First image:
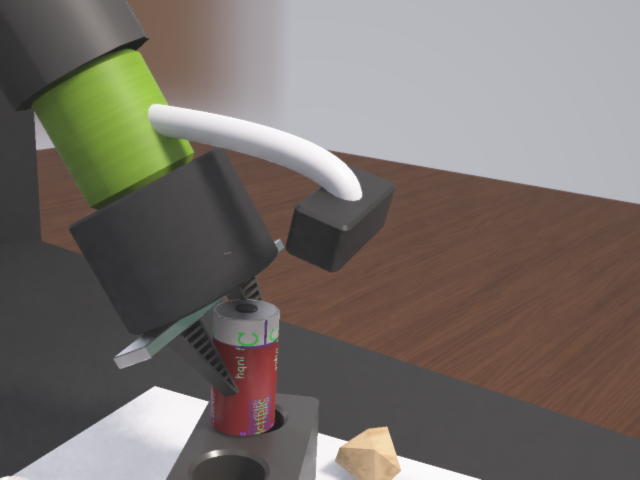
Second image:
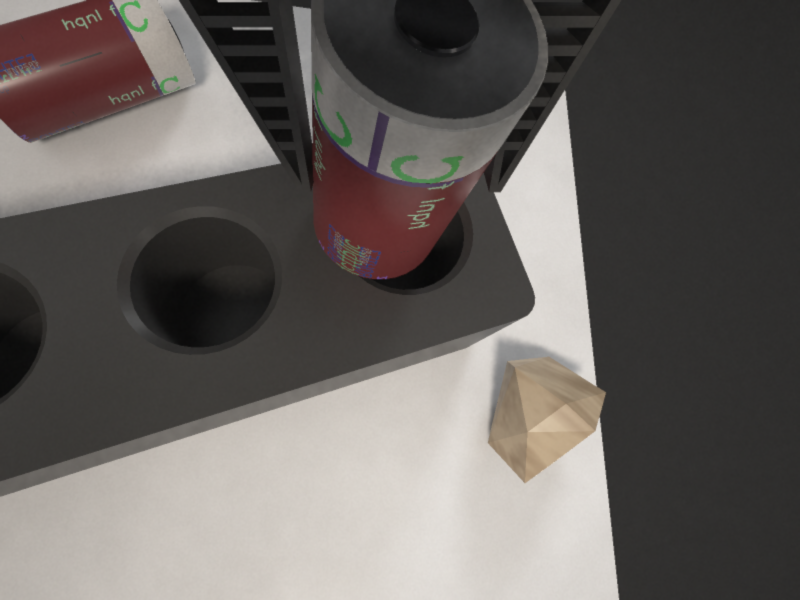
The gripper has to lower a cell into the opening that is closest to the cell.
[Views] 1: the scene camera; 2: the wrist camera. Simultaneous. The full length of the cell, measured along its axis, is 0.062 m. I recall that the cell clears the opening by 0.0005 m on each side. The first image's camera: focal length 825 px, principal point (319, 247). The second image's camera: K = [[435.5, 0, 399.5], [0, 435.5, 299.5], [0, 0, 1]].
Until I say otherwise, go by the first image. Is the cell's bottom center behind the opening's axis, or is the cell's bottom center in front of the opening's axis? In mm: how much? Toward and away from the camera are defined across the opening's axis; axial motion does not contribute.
6 mm in front
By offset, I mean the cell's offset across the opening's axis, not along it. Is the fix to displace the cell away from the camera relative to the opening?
Yes
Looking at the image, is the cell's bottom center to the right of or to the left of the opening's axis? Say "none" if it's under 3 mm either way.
left
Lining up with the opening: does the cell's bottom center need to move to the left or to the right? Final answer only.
right
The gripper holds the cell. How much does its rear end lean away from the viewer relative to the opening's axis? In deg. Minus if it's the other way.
+2
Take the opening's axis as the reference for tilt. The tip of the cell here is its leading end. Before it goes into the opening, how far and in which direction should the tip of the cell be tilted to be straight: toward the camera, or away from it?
2° away from the camera
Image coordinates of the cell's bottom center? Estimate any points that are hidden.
(242, 421)
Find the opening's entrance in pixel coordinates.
(252, 416)
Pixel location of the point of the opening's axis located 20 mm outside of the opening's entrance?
(252, 381)
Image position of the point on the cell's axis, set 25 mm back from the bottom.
(244, 376)
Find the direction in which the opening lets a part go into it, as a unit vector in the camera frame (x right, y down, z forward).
[-0.04, 0.96, 0.29]
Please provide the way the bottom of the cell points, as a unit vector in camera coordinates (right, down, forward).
[-0.06, 0.96, 0.26]
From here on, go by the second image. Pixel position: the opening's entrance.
(405, 227)
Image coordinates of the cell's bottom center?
(376, 220)
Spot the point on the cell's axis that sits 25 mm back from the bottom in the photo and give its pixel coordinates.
(391, 169)
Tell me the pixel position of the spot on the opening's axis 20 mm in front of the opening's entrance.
(419, 190)
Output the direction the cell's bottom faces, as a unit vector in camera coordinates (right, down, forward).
[-0.18, 0.26, 0.95]
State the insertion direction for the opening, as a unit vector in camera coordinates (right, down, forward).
[-0.15, 0.26, 0.95]
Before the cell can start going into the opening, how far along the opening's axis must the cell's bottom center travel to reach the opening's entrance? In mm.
1 mm
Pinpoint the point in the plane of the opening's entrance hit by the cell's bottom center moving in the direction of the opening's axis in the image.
(376, 221)
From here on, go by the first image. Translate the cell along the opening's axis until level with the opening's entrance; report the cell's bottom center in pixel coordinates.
(242, 422)
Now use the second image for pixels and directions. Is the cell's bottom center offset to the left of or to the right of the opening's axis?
left
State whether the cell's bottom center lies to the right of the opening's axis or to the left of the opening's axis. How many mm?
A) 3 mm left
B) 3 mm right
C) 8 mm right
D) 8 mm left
D
